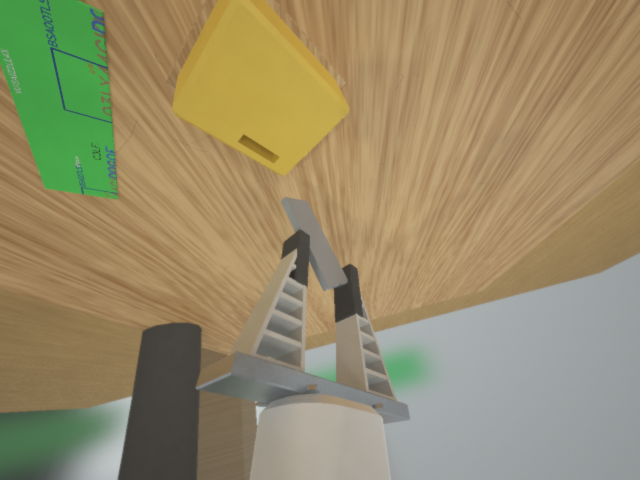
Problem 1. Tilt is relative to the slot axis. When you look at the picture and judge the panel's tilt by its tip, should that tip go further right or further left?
The tip should go further right.
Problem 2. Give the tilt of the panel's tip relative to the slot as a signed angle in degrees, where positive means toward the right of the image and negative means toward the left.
-13°
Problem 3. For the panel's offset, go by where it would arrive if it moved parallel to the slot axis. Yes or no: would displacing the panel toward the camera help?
Yes
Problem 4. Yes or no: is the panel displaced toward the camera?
No
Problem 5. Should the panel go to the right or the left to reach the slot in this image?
The left
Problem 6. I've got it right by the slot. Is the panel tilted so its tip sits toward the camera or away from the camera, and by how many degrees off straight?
Tip toward the camera, 13°
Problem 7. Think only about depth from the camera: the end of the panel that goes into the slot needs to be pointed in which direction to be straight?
Away from the camera
